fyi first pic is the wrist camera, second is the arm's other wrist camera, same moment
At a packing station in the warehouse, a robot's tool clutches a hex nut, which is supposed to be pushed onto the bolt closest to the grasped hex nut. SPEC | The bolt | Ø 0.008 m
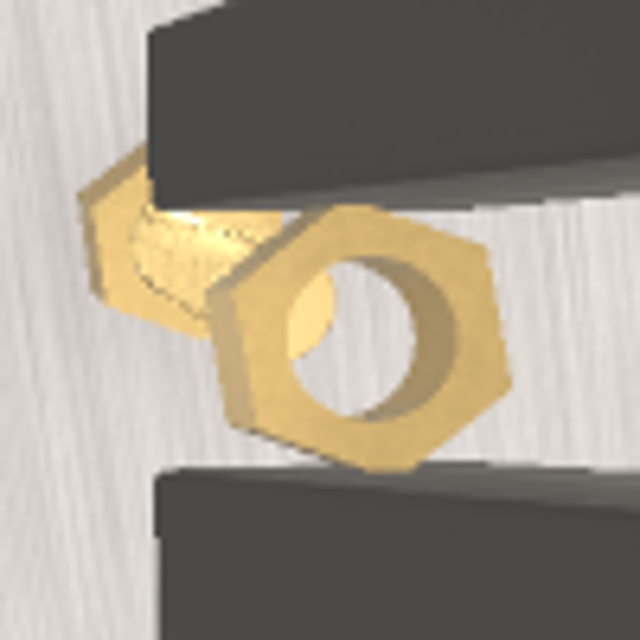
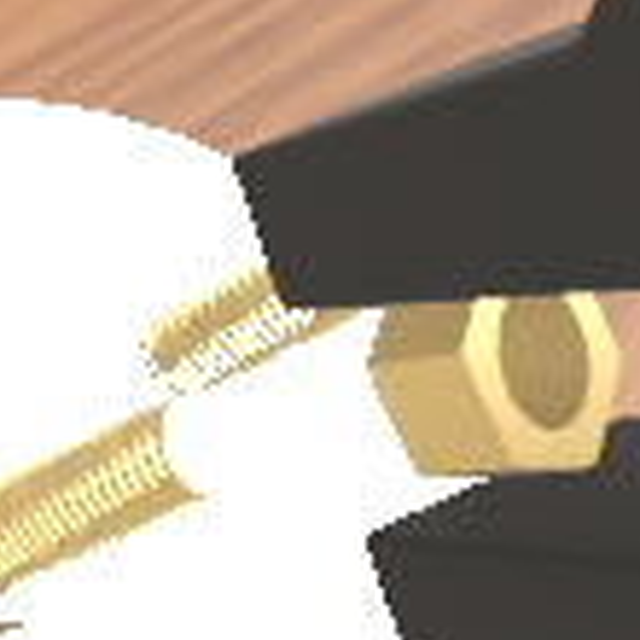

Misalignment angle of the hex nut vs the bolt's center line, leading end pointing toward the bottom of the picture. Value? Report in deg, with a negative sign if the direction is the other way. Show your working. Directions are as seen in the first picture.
Leading end at (333, 339)
10 mm back along its center line: (392, 338)
If it were straight, that would be at (388, 379)
The difference has a component of 40.5 px toward the top of the picture
At about 19.52 px/mm, that's 40.5 / 19.52 = 2.1 mm
Its tail end leans asin(2.1 / 10) = 12° that way, so its leading end points toward the bottom of the picture
=> 12
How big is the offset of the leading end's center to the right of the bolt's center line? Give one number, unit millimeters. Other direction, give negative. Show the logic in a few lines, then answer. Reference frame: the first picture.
Leading end at (333, 339), bolt at (273, 304)
Gap along the axis ≈ 18.3 mm
Pushed straight on, it lands at (252, 278)
Its miss has a component of 23.3 px left
Scale that way ≈ 16.71 px/mm
Offset = 23.3 / 16.71 = 1.4 mm
=> -1.4
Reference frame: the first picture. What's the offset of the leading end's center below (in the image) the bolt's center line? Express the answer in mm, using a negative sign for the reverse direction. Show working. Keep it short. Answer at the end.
Leading end at (333, 339), bolt at (273, 304)
Gap along the axis ≈ 18.3 mm
Pushed straight on, it lands at (252, 278)
Its miss has a component of 25.3 px toward the top of the picture
Scale that way ≈ 15.88 px/mm
Offset = 25.3 / 15.88 = 1.6 mm
=> -1.6
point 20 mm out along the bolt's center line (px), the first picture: (366, 375)
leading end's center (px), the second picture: (442, 371)
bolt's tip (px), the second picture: (205, 444)
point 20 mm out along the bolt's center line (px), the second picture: (438, 344)
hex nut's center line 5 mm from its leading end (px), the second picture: (516, 360)
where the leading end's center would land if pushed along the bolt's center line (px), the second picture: (229, 459)
